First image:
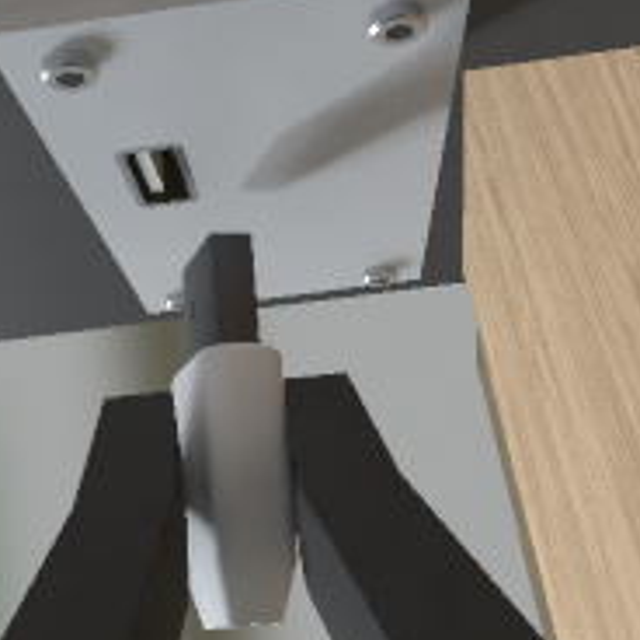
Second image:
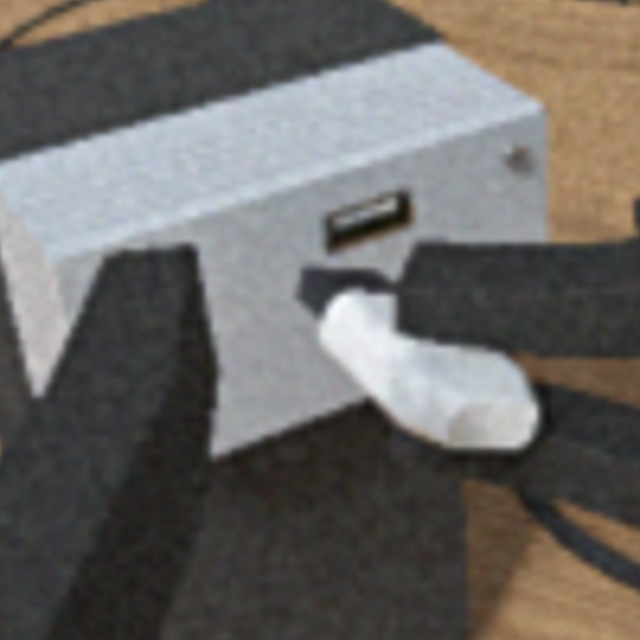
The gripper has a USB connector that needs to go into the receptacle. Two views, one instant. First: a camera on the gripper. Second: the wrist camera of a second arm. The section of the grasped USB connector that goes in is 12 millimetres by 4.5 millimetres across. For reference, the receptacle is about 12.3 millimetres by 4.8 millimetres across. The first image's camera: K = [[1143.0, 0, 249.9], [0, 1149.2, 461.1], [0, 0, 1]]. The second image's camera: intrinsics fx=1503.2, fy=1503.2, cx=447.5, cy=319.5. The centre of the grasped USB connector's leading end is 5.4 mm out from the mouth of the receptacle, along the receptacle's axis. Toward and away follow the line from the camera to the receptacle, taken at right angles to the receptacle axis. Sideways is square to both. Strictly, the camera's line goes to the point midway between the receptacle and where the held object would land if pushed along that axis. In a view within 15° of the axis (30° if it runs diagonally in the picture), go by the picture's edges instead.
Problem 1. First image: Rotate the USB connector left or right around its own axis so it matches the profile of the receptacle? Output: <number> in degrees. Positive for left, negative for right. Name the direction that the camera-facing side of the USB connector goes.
22
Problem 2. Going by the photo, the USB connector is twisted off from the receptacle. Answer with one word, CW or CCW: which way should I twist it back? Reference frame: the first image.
CCW
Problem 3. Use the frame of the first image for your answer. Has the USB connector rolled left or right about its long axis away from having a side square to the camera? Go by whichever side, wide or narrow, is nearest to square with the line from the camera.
Right
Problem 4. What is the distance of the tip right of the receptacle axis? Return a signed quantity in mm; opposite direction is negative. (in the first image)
5
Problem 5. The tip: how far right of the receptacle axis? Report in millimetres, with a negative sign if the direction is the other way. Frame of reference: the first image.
5
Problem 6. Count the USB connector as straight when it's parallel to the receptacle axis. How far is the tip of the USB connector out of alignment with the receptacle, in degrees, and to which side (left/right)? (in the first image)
2 degrees, right
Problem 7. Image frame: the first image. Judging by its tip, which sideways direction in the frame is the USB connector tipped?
Right
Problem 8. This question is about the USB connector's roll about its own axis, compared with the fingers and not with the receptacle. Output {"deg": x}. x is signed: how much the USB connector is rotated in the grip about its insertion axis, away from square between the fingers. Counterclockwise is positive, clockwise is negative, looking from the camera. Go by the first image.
{"deg": -17}
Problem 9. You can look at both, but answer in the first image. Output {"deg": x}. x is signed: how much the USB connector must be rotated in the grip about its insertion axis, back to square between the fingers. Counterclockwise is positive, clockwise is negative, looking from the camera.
{"deg": 17}
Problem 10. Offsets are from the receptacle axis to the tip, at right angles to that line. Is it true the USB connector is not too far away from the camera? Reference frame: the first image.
No
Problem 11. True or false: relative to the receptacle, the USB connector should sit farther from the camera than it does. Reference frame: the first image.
False
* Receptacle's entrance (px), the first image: (158, 177)
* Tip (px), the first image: (215, 252)
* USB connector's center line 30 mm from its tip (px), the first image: (236, 537)
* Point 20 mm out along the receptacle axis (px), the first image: (177, 373)
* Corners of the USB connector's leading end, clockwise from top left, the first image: (209, 231), (252, 232), (220, 270), (181, 269)
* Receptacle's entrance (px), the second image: (369, 221)
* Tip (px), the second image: (338, 282)
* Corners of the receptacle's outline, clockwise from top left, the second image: (327, 219), (407, 193), (409, 223), (330, 250)
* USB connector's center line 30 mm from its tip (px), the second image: (453, 388)
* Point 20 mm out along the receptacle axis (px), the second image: (446, 285)
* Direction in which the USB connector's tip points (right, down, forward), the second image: [-0.50, -0.43, 0.75]
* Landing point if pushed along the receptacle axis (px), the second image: (319, 265)
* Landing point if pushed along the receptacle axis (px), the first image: (210, 203)
